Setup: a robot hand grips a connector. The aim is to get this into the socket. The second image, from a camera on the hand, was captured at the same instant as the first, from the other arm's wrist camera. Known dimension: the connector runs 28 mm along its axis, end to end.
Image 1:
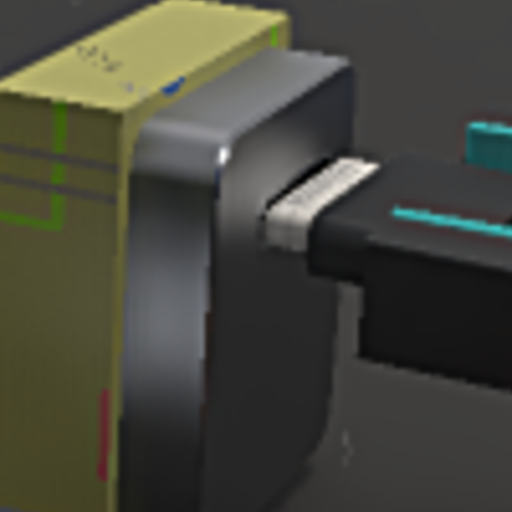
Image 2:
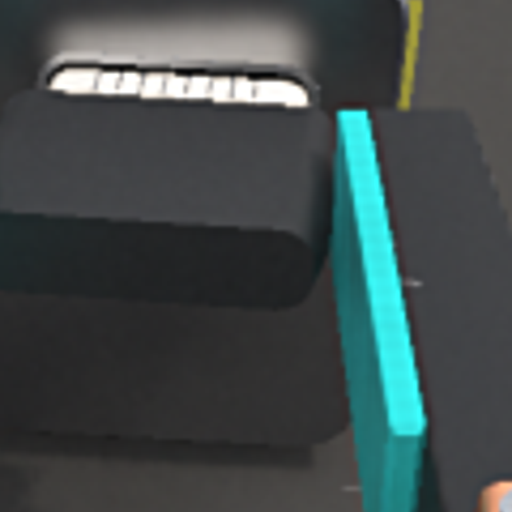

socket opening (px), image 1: (296,198)
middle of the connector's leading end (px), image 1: (305,199)
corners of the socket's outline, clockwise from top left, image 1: (262,205), (331,153), (328,192), (259,246)
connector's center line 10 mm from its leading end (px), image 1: (377,215)
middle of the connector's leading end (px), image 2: (178,98)
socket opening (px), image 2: (178,92)
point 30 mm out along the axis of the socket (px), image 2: (170,271)
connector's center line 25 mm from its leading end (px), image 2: (144,241)
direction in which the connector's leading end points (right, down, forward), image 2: [0.12, -0.49, 0.86]
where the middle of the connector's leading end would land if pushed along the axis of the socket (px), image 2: (178,91)
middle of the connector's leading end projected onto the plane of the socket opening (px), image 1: (296,198)
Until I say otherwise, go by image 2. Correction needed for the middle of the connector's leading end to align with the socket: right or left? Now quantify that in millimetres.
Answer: 0.0 mm
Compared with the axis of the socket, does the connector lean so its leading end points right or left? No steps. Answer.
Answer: right
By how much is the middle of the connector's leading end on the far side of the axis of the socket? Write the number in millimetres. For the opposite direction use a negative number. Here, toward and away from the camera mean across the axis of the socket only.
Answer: -0.1
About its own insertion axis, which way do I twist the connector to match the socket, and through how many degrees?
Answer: Clockwise, through 2.9 degrees.
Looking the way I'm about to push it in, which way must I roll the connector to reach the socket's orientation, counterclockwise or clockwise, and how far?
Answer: Clockwise, 2.9°.
